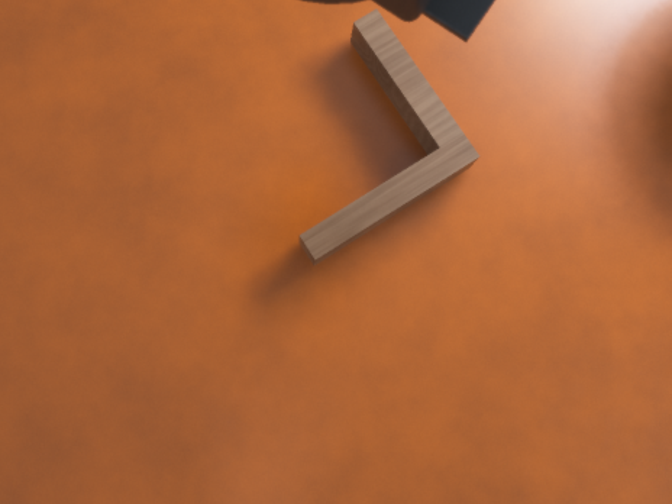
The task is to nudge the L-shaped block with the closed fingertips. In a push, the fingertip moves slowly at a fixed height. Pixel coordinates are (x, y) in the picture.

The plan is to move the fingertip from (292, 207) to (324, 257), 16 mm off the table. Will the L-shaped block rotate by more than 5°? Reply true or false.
true
